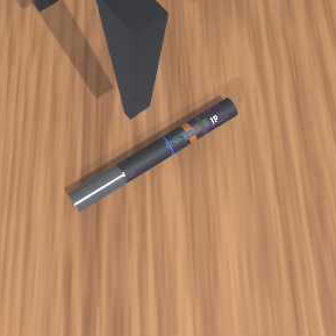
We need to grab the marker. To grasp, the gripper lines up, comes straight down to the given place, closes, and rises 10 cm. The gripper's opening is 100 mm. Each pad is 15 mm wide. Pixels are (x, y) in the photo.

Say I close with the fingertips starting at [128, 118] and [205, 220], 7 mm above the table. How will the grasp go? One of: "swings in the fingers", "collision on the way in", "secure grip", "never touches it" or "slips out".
secure grip
